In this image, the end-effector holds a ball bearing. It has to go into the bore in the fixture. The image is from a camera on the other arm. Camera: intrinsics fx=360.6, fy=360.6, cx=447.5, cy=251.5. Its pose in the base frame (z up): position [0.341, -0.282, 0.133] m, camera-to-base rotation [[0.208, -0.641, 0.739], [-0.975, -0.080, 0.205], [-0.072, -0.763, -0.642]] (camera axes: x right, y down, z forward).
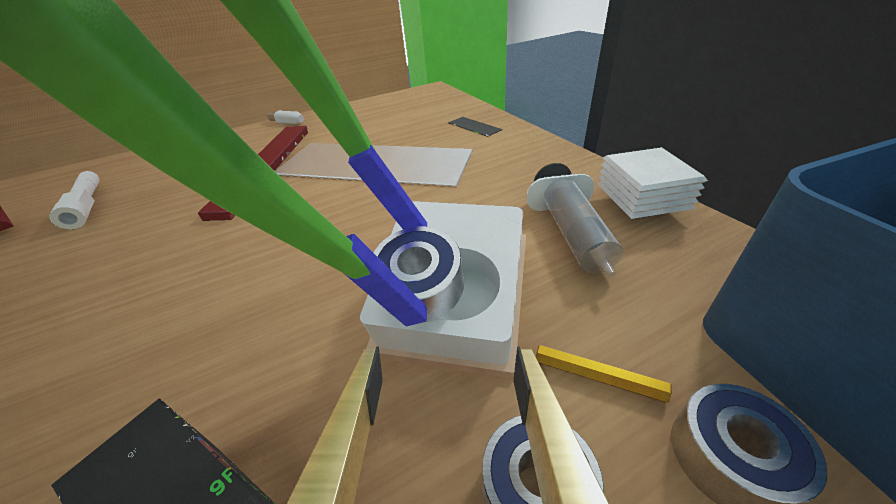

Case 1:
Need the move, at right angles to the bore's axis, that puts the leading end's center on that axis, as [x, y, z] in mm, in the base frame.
[4.5, -13.1, 0.9]

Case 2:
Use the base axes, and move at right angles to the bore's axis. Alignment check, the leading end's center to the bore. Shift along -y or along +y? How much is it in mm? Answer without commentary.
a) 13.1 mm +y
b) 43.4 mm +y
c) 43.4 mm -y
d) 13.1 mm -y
d
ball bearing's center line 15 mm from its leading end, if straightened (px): (414, 261)
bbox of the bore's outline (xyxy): [414, 248, 500, 320]

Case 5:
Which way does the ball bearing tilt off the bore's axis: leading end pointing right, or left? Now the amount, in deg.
0°
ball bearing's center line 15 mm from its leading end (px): (414, 261)
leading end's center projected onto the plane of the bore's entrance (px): (422, 287)
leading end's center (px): (421, 284)
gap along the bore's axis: 2.5 mm
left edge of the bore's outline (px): (414, 291)
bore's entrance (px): (456, 281)
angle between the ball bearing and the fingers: 18°
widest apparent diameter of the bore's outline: 87 px
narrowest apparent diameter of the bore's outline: 71 px
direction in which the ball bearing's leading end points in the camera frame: [0.11, 0.63, 0.77]
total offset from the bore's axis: 13.8 mm
